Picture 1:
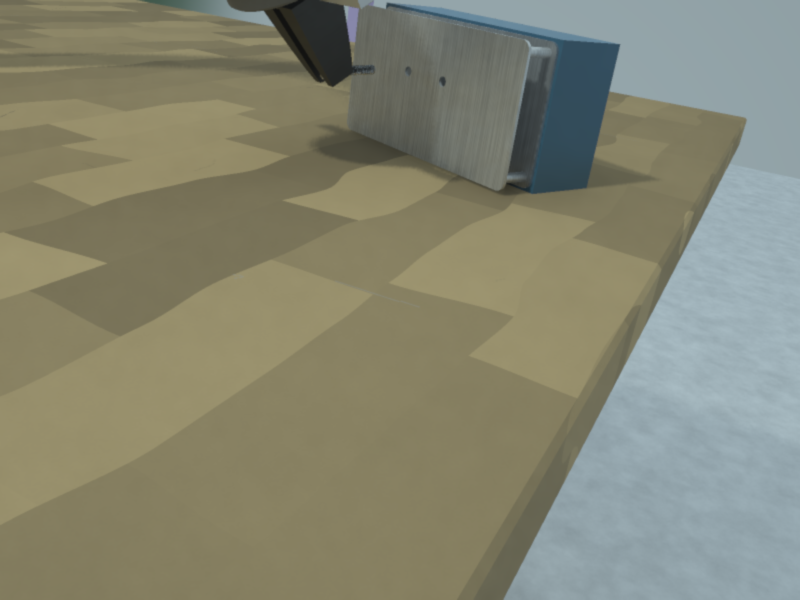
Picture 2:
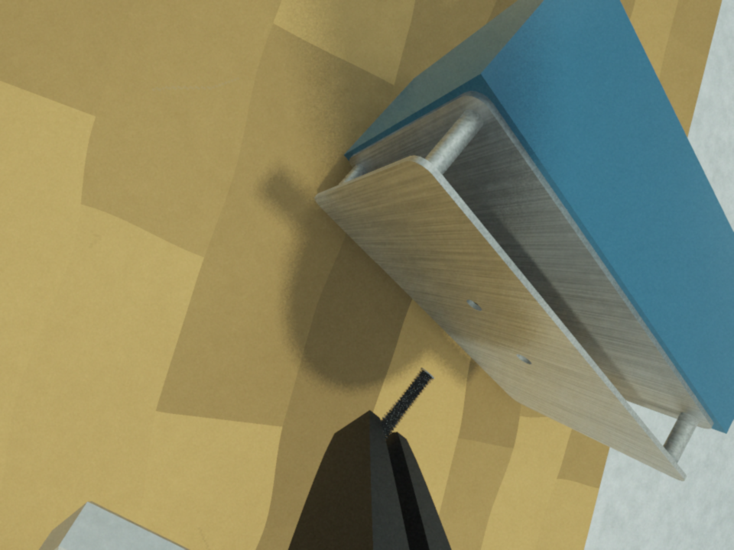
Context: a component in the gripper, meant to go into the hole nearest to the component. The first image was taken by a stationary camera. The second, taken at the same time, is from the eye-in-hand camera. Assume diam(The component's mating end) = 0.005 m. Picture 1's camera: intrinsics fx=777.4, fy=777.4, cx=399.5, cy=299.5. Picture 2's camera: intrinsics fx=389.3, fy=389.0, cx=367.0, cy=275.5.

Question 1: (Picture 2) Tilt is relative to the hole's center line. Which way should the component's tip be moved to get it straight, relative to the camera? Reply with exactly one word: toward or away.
away
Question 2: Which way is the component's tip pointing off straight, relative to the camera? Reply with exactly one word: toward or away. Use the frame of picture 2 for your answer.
toward
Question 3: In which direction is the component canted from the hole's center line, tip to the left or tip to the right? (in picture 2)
Right
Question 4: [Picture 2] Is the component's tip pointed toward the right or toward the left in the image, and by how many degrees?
Toward the right, 2°
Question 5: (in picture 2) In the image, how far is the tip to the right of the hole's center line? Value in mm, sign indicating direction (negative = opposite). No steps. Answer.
1
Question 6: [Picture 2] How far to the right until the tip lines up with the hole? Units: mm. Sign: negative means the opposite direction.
-1
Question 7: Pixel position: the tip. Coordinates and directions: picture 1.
(372, 69)
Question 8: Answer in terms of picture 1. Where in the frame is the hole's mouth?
(408, 71)
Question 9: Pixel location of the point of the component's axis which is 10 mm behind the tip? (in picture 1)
(357, 70)
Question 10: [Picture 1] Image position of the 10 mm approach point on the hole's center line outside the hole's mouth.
(393, 70)
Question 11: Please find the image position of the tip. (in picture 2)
(428, 372)
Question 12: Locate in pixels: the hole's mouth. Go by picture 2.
(474, 305)
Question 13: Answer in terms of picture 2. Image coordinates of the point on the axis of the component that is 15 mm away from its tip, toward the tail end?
(395, 415)
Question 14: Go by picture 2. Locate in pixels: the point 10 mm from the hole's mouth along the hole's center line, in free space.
(455, 331)
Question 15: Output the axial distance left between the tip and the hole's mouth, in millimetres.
24 mm
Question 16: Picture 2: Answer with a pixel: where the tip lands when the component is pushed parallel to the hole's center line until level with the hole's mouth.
(476, 306)
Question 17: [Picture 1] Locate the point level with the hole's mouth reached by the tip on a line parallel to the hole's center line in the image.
(408, 70)
